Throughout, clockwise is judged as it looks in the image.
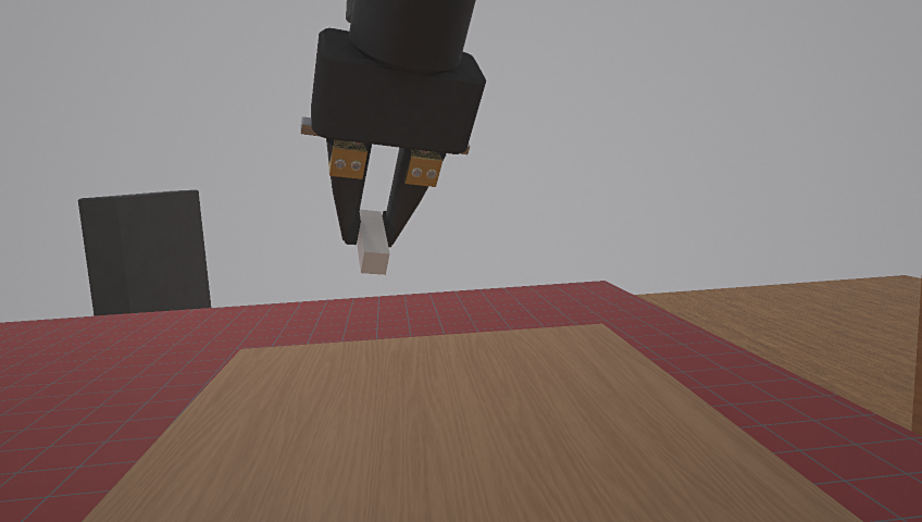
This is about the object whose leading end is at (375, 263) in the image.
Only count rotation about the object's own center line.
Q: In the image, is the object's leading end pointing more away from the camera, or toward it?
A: Toward
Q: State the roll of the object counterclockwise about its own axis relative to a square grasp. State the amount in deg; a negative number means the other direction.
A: 0
